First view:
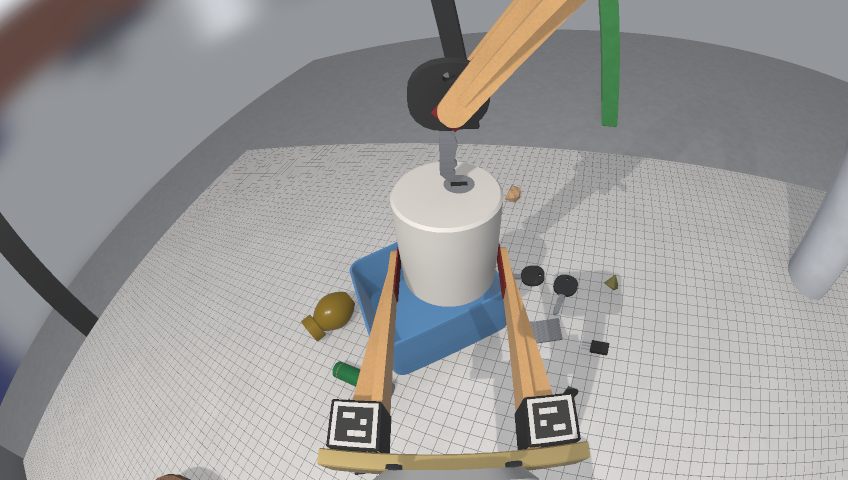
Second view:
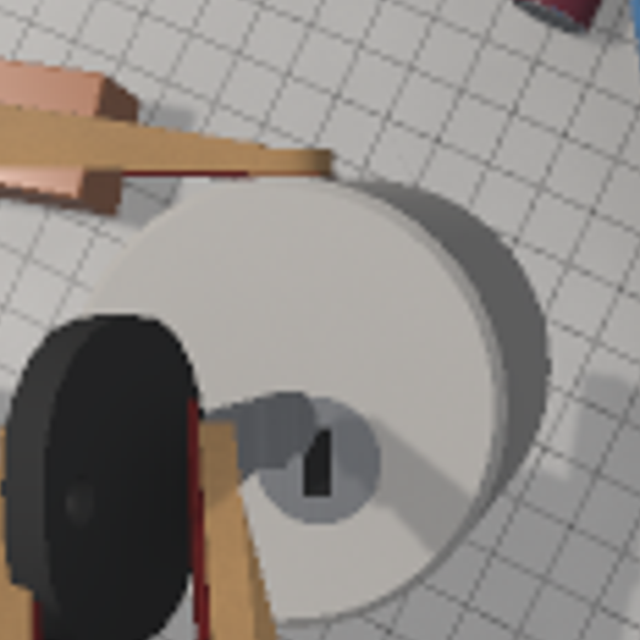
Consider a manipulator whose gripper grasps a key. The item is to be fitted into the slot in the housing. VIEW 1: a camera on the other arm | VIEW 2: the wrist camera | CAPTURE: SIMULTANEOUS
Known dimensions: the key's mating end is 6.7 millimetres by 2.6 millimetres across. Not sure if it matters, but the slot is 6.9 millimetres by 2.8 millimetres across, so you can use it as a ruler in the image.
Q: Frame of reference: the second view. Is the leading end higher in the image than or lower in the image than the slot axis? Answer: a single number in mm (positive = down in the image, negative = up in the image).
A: -4
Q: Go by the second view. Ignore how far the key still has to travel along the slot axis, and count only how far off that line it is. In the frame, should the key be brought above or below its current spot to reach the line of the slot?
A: Below
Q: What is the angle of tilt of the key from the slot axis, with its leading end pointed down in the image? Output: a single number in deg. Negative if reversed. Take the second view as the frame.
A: -1
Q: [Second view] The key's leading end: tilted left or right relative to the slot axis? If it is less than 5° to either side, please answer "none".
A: right
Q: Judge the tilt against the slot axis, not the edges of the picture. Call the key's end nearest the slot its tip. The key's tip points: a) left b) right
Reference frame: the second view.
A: b
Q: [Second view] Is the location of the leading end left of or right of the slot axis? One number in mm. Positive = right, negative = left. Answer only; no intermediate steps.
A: -1
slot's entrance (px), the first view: (459, 183)
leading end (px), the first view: (448, 177)
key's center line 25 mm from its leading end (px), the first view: (448, 127)
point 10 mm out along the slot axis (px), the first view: (458, 163)
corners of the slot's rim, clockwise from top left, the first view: (450, 182), (467, 181), (467, 185), (450, 186)
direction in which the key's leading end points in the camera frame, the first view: [0.03, 0.55, 0.83]
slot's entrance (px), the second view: (317, 461)
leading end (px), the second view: (304, 422)
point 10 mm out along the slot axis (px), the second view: (295, 475)
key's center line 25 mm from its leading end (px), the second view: (186, 460)
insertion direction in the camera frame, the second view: [0.35, -0.09, 0.93]
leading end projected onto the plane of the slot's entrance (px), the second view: (313, 418)
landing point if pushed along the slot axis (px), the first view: (448, 185)
